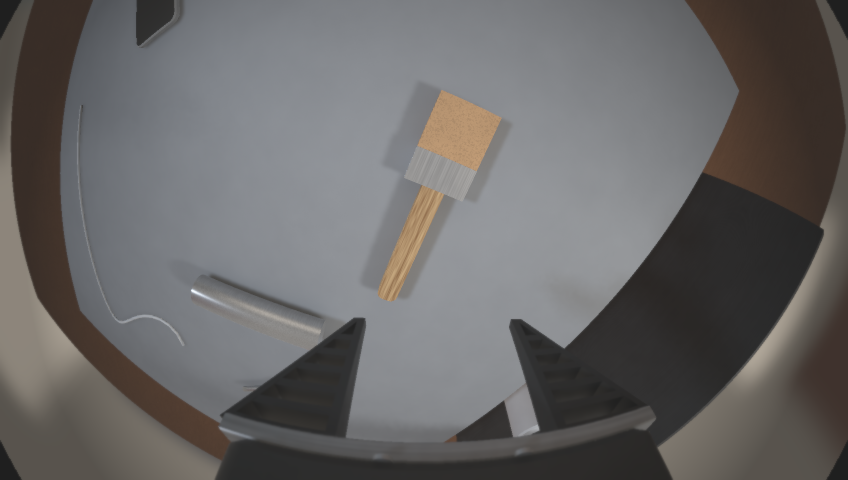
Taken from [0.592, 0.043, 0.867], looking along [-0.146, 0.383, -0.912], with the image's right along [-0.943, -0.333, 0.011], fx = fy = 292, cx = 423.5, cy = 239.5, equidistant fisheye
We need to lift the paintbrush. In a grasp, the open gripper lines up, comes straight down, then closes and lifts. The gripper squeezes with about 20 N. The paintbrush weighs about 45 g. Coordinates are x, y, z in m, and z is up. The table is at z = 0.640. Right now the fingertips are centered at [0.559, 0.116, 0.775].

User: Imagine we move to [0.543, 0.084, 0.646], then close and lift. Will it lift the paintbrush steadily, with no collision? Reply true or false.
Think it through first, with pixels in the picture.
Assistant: Open fingertips: [423, 185] and [500, 189]
Their height above the table: 0.006 m
Way in: a finger hits the paintbrush at [420, 191].
Answer: false

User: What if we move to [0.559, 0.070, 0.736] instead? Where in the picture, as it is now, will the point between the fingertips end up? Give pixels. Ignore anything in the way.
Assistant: [468, 196]

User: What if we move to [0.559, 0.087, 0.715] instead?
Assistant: [451, 213]

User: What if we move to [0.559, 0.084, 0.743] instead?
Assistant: [460, 227]

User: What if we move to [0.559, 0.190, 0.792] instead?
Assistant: [389, 439]
